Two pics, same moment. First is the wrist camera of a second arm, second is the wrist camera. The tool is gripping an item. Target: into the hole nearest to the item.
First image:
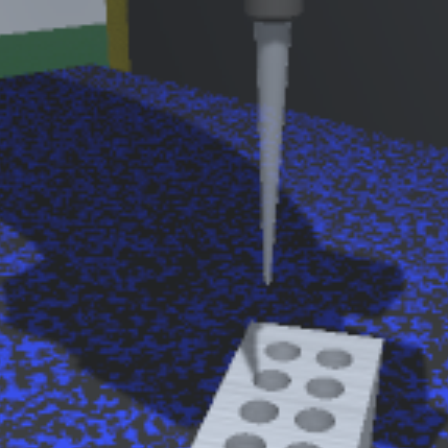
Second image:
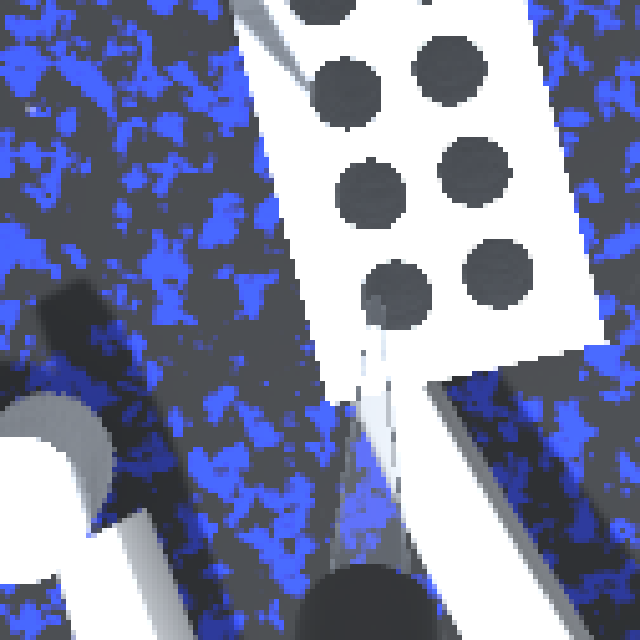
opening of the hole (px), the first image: x=258, y=411
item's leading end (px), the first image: x=267, y=283
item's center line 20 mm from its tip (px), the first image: x=269, y=184
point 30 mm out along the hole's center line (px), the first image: x=261, y=288
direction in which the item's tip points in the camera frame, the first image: [0.00, 0.78, 0.62]
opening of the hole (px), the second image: x=371, y=195
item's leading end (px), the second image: x=375, y=300
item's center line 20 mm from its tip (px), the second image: x=373, y=403
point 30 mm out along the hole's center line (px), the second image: x=367, y=304
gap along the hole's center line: 31 mm
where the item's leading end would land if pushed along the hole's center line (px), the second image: x=378, y=187
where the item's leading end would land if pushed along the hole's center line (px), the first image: x=264, y=410

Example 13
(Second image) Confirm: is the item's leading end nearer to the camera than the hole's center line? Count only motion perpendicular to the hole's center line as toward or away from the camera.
yes
